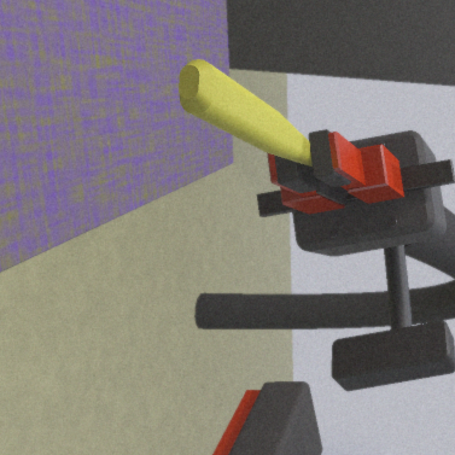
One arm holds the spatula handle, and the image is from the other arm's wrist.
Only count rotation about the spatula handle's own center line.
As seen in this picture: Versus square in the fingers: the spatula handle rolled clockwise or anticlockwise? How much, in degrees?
12° clockwise

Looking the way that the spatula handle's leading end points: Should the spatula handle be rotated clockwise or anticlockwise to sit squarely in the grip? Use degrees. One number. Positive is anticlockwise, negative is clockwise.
-12

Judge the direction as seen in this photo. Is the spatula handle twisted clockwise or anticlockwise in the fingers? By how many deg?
12° clockwise

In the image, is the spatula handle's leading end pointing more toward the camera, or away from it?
toward
